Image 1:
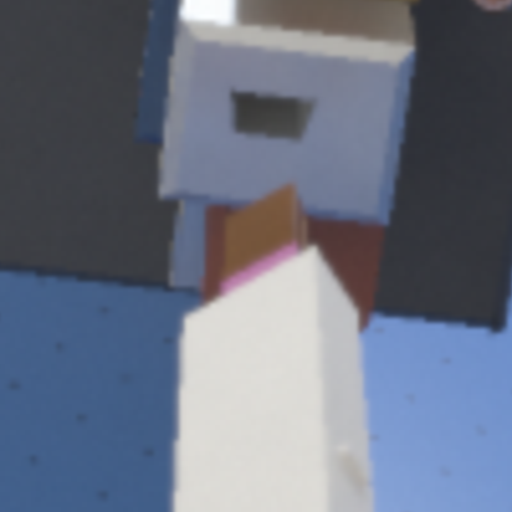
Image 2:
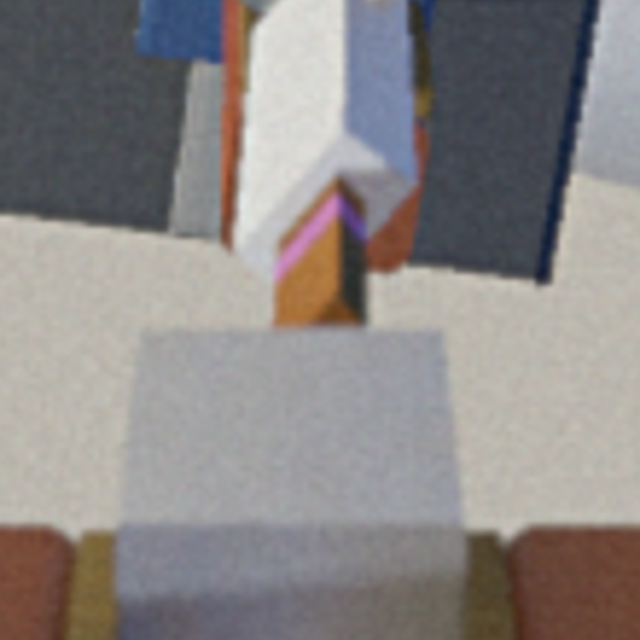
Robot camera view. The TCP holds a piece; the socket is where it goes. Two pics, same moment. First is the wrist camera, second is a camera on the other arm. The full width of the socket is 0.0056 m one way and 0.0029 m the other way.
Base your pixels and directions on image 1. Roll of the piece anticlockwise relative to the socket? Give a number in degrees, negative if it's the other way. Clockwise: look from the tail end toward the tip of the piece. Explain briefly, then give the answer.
Across its tip, its midline runs from (235, 231) to (301, 194)
Matched to the socket, that would run from (230, 208) to (306, 217)
So it's rolled about 39° anticlockwise
Answer: 39
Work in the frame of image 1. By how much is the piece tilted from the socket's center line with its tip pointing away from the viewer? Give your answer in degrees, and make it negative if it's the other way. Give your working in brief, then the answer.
Tip at (268, 213)
30 mm back along its center line: (273, 473)
If it were straight, that would be at (273, 462)
The difference has a component of 11.4 px away from the viewer
At about 18.05 px/mm, that's 11.4 / 18.05 = 0.6 mm
Its tail end leans asin(0.6 / 30) = 1° that way, so its tip points toward the viewer
Answer: -1
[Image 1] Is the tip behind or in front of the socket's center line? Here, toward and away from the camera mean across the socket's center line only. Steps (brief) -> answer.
Image 1: tip at (268, 213), socket at (271, 116)
Image 2: tip at (322, 344), socket at (274, 460)
Let g be the gap along the axis, d the offset away from image 1's camera, and s the offset to the right in image 1
s ≈ -0.3 mm
In image 1 it looks 5.9 mm out along the axis: 0.38 g + 0.93 d = 5.9
In image 2 it looks 5.1 mm out along the axis: 0.49 g - 0.12 d - 0.86 s = 5.1
Solving: g = 10.4 mm, d = 2.1 mm
Answer: Behind
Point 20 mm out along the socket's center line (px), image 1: (274, 248)
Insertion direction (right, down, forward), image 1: [0.00, -0.24, 0.97]
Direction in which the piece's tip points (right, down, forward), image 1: [0.00, -0.26, 0.97]
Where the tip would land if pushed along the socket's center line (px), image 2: (324, 461)
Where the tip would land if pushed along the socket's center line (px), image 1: (267, 146)
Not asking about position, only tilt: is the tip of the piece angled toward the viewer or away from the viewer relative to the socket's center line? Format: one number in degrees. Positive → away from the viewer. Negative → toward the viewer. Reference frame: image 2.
0
